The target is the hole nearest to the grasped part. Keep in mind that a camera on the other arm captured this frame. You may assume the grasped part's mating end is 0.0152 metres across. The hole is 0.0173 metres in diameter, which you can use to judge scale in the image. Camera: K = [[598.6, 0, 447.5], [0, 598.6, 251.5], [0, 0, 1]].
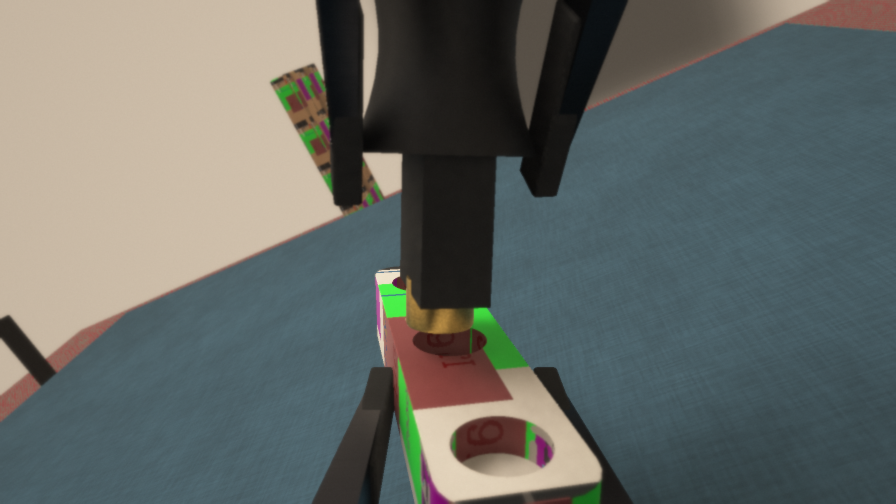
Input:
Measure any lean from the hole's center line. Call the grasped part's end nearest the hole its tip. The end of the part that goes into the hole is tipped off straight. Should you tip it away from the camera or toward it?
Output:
away
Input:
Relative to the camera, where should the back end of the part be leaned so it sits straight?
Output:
Toward the camera
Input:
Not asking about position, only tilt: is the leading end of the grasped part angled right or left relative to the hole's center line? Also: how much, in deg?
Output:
1.6° left
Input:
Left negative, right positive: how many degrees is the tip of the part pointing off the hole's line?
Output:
-1.6°
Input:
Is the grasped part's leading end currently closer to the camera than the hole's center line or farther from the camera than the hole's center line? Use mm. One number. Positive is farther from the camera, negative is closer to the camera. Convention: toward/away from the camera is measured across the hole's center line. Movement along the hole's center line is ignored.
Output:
-4
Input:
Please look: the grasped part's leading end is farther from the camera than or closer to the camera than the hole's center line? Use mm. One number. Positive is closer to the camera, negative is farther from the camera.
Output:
4
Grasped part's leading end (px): (439, 324)
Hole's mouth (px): (449, 339)
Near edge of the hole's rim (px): (450, 356)
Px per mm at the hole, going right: 4.3
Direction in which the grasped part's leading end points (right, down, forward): [-0.03, 0.99, 0.16]
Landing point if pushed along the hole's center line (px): (439, 346)
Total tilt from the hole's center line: 6.9°
